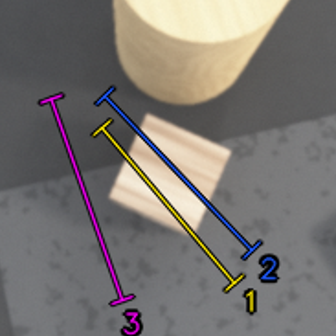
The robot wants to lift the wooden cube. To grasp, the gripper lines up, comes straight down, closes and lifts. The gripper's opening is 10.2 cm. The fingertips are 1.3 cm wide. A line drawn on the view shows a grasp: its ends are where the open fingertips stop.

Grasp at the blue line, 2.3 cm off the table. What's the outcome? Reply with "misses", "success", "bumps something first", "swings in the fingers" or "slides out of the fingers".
success
